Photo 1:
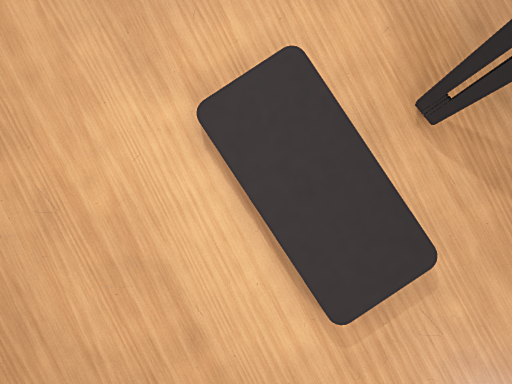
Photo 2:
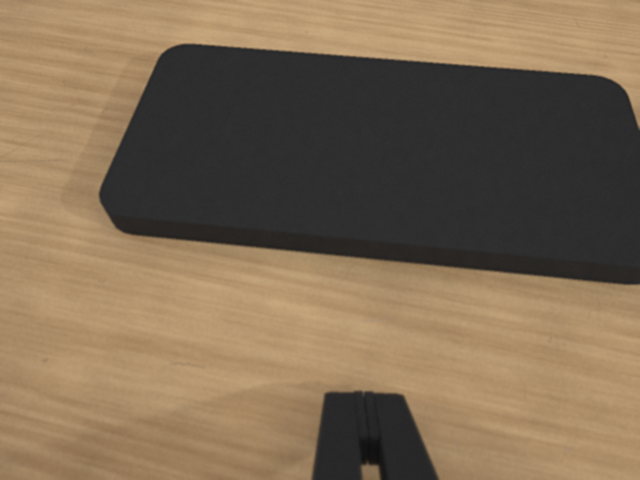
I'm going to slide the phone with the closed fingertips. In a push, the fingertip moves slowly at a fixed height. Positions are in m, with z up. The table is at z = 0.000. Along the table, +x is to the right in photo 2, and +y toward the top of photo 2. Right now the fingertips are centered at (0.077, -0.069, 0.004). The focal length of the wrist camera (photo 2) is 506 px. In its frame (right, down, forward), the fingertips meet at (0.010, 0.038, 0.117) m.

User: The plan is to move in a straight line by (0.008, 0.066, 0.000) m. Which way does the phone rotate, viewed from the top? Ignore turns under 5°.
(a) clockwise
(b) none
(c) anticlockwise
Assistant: b
